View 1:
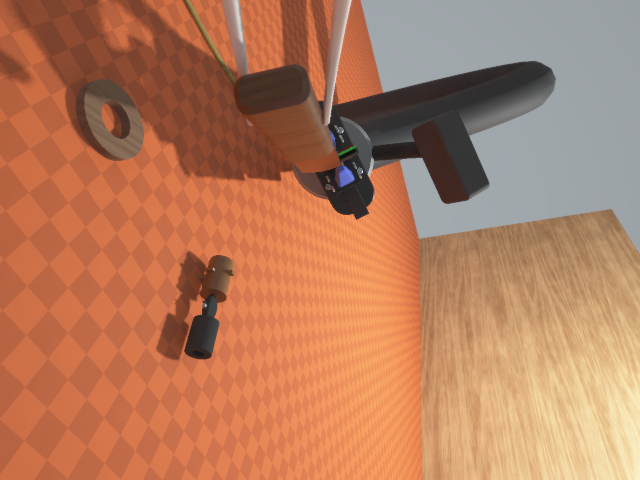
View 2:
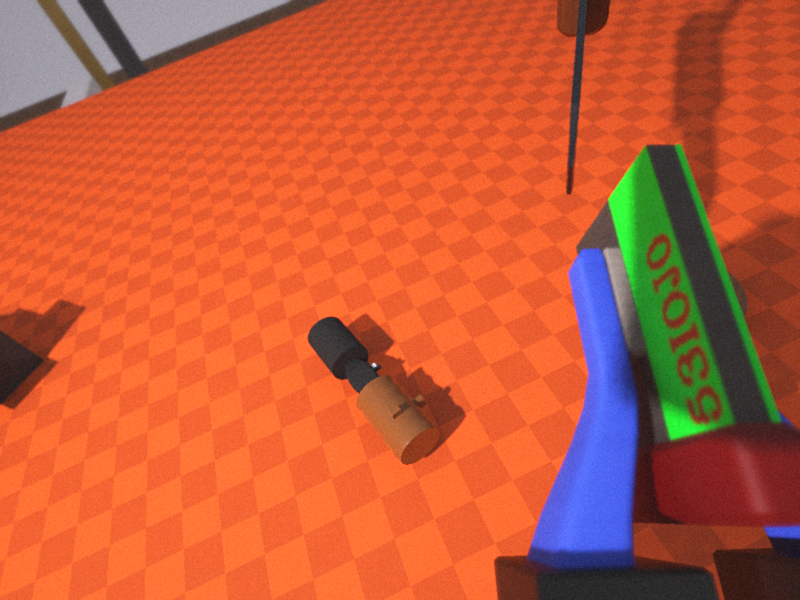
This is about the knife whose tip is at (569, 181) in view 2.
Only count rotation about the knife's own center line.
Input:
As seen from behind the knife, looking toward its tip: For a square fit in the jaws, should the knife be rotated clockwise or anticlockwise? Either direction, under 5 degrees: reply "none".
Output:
clockwise

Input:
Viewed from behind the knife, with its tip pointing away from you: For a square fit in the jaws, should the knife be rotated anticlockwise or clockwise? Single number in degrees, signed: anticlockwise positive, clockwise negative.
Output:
-9

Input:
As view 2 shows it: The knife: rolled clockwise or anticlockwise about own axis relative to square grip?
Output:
clockwise

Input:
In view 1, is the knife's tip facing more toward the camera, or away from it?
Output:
away
